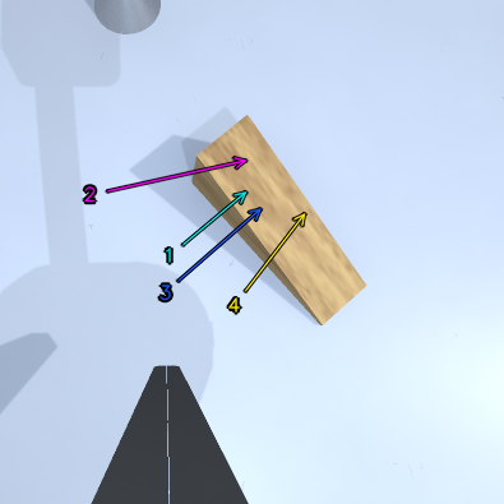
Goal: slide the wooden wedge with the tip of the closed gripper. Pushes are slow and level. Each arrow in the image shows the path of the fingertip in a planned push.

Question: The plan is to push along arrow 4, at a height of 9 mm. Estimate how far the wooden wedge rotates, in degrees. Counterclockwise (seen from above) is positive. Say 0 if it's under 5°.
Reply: 39
